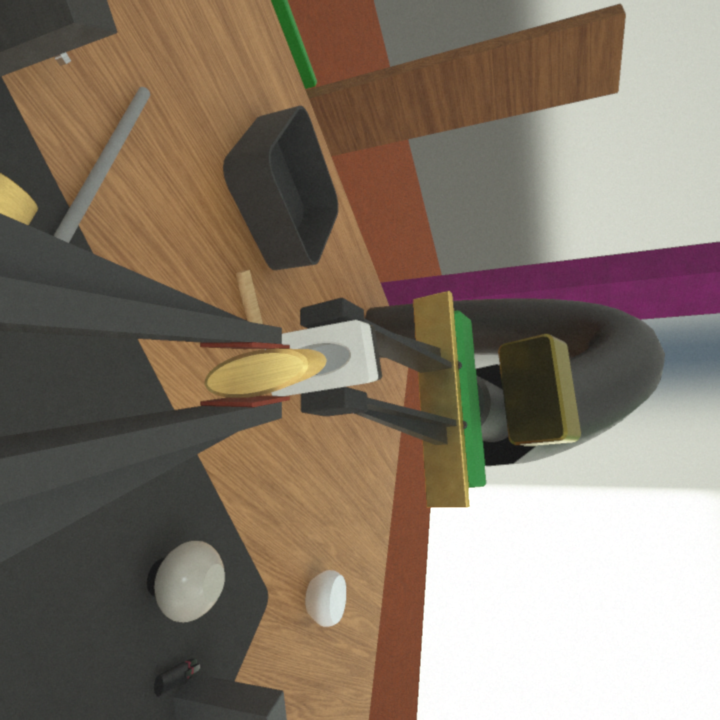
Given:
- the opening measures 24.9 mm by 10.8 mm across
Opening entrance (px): (315, 359)
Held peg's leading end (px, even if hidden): (286, 367)
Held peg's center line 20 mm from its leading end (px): (270, 370)
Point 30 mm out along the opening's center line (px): (282, 359)
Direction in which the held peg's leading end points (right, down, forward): [0.05, -0.02, 1.00]
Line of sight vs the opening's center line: 18°
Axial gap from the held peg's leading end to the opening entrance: 26.7 mm
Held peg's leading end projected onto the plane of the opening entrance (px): (315, 366)

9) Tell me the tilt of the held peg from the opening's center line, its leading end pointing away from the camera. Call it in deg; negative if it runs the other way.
+10

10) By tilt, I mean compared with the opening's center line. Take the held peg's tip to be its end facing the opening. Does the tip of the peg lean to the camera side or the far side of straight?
It leans to the far side, by 10°.

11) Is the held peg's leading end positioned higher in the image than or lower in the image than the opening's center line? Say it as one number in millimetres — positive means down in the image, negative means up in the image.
+2.4

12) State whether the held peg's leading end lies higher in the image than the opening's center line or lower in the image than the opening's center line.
Lower

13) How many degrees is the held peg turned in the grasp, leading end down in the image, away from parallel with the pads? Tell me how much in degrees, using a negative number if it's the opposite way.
-1

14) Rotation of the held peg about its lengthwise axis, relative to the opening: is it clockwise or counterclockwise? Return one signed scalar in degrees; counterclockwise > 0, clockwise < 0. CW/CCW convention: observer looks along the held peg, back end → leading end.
+3

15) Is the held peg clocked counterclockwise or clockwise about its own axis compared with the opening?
Counterclockwise

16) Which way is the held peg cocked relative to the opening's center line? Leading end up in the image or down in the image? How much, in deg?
1° up

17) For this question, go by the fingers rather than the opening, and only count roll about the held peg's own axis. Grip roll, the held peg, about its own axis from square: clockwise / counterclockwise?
Counterclockwise
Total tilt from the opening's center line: 10°
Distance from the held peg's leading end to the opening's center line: 2.4 mm
